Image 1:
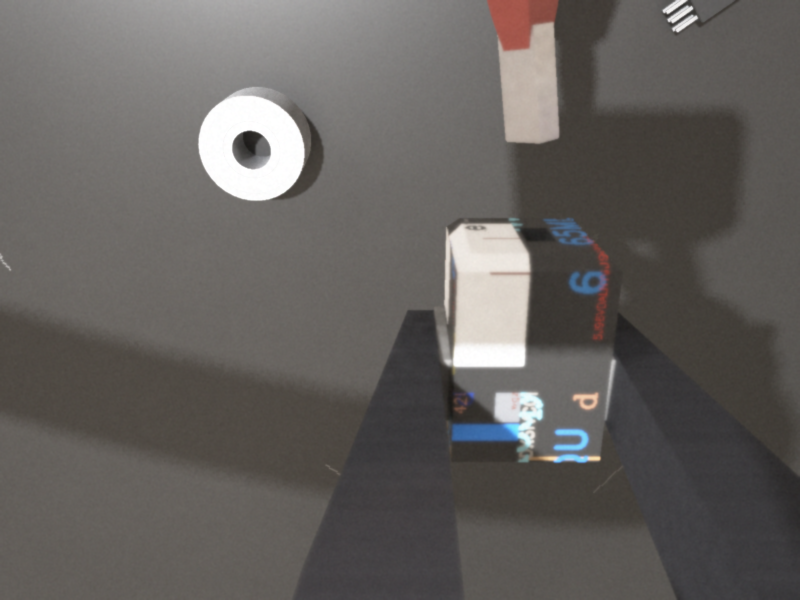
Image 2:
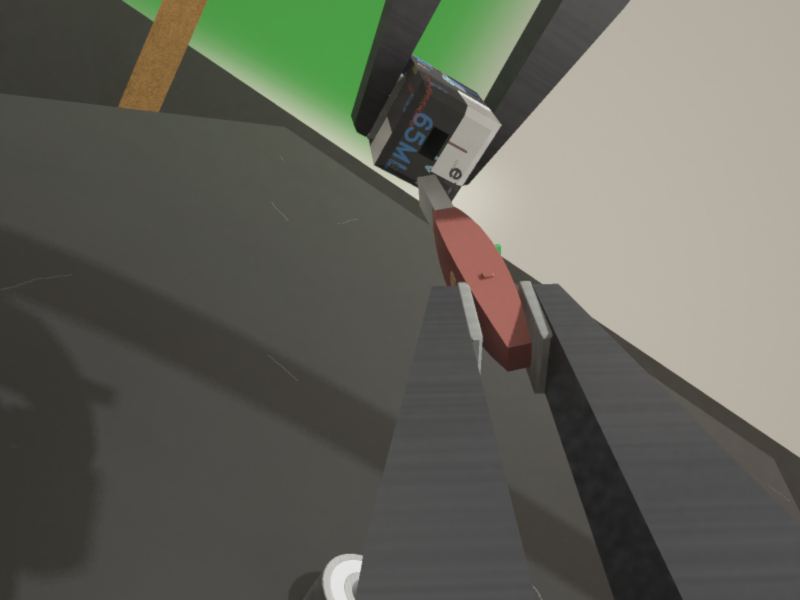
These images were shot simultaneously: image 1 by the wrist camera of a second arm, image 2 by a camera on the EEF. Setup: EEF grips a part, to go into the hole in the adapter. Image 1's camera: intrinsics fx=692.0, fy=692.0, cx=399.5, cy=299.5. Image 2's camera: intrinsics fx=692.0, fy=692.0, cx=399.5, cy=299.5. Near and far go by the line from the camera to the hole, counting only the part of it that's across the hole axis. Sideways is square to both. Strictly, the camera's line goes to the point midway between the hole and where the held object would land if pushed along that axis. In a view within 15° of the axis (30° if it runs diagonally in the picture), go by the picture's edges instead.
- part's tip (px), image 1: [532, 140]
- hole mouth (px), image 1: [537, 234]
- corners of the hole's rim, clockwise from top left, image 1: [518, 228], [546, 228], [556, 241], [526, 241]
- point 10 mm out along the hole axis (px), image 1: [542, 158]
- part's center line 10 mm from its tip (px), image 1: [527, 62]
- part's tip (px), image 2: [426, 189]
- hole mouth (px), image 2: [433, 143]
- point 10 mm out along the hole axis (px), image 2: [440, 160]
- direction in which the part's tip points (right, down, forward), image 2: [-0.21, -0.56, 0.80]
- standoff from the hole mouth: 11.4 mm
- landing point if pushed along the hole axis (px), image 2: [419, 169]
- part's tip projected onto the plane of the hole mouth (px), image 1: [526, 222]

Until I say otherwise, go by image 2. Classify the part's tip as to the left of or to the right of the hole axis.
left

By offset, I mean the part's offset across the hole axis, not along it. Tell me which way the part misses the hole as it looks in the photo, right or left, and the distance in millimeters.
Left, 4.7 millimeters

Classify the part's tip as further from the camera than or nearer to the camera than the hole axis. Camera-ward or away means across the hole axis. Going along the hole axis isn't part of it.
further

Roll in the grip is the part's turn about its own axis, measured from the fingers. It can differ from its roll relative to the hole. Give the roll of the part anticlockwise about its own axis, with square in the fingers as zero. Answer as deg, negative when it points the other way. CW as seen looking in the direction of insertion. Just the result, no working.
5

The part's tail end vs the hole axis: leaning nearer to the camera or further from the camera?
further

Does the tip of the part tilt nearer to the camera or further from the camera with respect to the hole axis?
nearer

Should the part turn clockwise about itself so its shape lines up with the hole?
yes

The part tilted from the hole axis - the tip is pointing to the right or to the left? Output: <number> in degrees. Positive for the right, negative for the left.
-4
